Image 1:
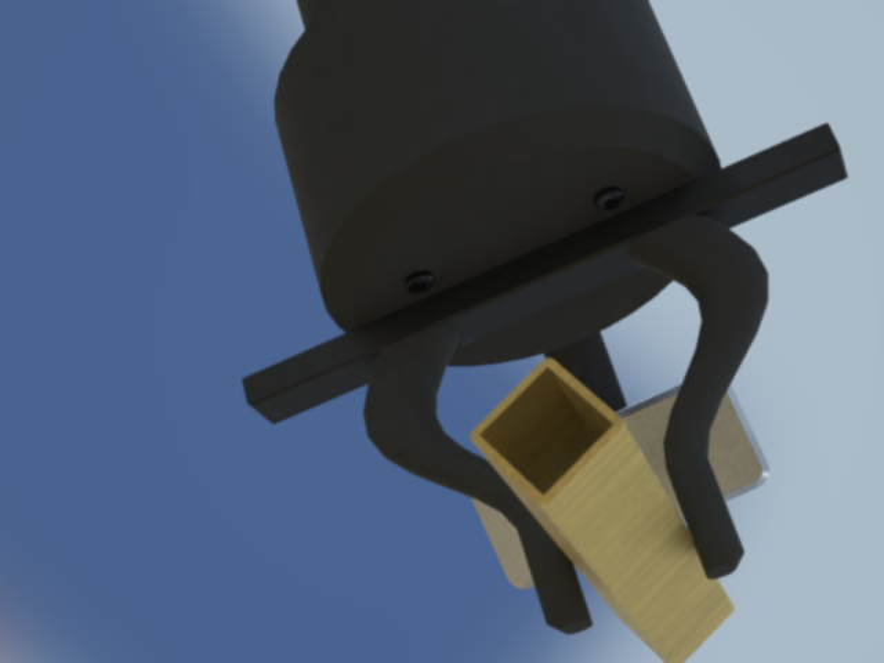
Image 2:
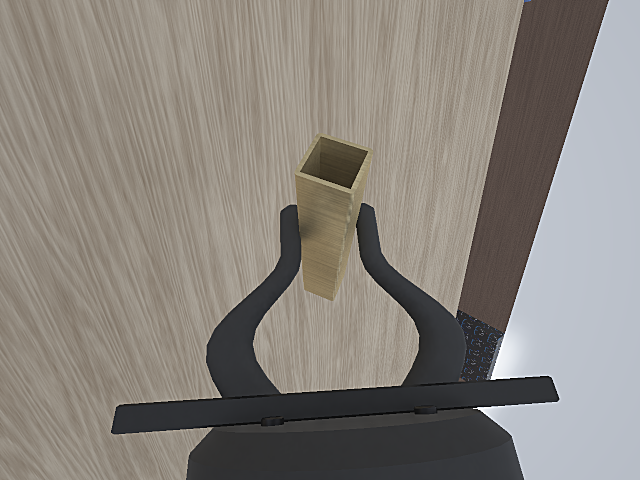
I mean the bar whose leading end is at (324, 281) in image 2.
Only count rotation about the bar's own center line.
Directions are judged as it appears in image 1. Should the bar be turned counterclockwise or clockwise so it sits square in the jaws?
clockwise

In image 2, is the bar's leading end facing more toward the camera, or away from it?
away

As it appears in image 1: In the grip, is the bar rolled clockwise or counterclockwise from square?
counterclockwise

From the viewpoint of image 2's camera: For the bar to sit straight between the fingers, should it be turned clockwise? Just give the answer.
no
